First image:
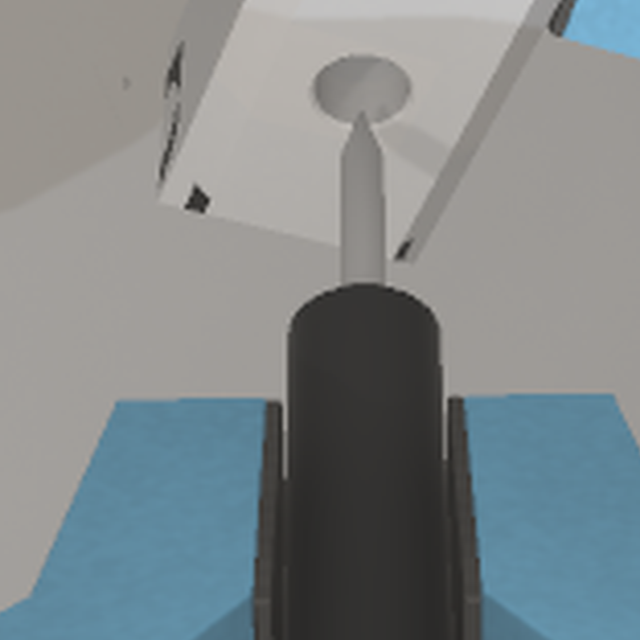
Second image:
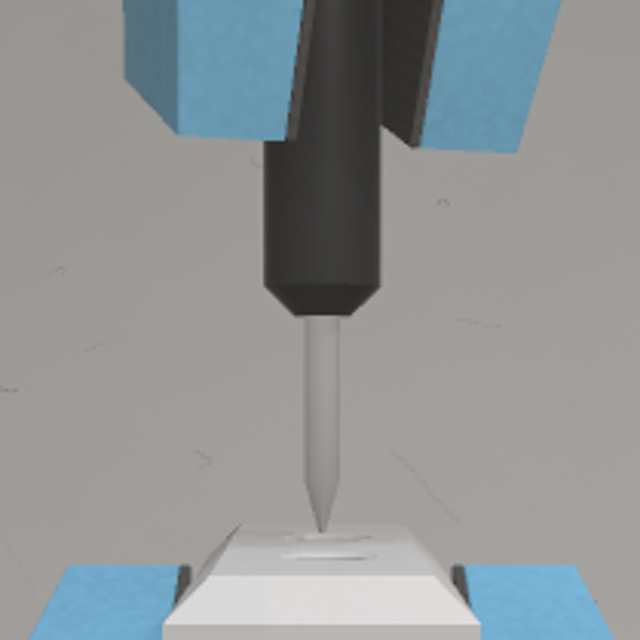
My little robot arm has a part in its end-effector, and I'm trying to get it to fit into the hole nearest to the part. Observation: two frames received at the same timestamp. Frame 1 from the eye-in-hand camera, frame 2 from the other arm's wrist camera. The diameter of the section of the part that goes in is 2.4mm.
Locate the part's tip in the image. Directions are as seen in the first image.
(361, 113)
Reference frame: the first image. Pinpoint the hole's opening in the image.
(362, 93)
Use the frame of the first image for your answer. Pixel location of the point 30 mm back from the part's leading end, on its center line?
(367, 550)
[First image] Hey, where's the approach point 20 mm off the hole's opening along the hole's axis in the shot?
(366, 368)
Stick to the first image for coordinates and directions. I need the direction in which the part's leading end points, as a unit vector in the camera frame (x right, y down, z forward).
[0.00, -0.71, 0.71]
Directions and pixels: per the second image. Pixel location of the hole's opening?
(328, 537)
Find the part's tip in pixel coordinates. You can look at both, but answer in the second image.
(321, 533)
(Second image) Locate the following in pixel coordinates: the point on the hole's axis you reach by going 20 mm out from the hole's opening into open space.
(328, 236)
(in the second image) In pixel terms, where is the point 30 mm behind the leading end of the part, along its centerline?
(322, 86)
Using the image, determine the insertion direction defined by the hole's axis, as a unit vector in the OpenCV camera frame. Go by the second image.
[0.00, 1.00, 0.02]
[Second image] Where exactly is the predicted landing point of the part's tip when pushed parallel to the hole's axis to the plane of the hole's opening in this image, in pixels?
(321, 535)
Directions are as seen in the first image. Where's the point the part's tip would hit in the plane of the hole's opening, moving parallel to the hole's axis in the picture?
(361, 111)
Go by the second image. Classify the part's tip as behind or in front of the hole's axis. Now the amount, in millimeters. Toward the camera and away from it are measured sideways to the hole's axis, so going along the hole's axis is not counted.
behind, 1.3 mm
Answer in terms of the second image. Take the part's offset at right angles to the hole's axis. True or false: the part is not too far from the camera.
False
